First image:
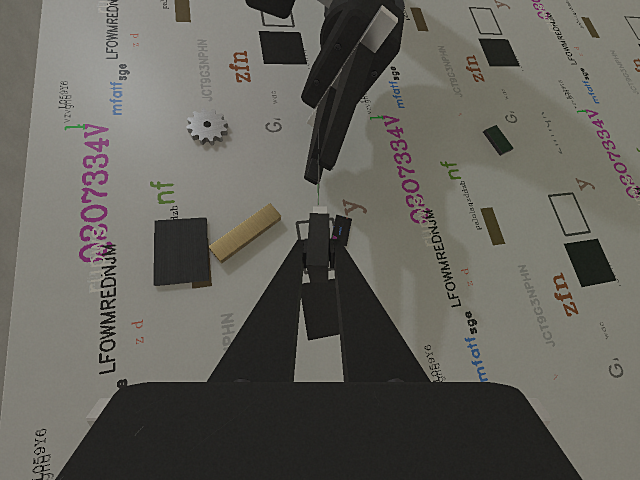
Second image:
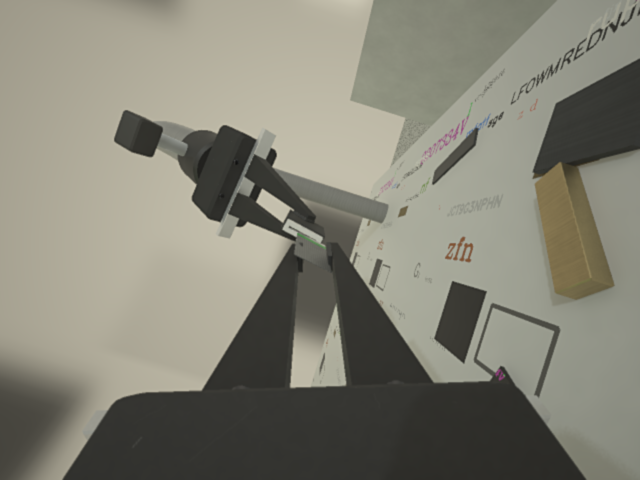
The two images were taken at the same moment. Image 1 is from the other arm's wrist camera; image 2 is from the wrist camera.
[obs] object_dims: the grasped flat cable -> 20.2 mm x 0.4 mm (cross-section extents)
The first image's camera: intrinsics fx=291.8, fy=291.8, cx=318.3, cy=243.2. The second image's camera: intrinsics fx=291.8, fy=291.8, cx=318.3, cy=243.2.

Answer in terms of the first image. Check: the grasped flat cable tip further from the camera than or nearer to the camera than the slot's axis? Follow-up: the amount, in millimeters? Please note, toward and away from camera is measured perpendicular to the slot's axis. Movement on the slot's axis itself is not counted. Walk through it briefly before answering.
The first image: tip at [318, 207], slot at [321, 218]
The second image: tip at [311, 238], slot at [302, 234]
Let g be the gap along the axis, d the offset away from the first image's camera, and s the offset to the right in the first image
s ≈ -2.1 mm
In the first image it looks 6.5 mm out along the axis: 0.88 g - 0.47 d = 6.5
In the second image it looks 5.8 mm across the axis (right is positive): 0.95 d - 0.31 s = 5.8
Solving: g = 10.3 mm, d = 5.4 mm
So: 5.4 mm further

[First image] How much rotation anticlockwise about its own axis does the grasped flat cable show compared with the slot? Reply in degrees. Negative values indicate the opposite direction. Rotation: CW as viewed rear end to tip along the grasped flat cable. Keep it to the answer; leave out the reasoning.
1

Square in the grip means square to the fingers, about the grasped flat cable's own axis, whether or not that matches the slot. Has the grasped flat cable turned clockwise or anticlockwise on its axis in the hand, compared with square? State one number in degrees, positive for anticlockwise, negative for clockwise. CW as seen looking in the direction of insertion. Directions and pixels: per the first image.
-30
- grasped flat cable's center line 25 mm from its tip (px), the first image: [318, 173]
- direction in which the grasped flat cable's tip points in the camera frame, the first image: [-0.01, 0.92, -0.40]
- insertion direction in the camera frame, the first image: [-0.05, 0.92, -0.40]
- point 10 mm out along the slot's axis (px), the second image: [302, 238]
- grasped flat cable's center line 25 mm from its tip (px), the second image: [311, 248]
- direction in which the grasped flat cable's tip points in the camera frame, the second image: [-0.04, -0.24, 0.97]
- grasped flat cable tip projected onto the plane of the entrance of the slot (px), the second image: [311, 234]
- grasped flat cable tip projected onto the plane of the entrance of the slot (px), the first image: [317, 222]
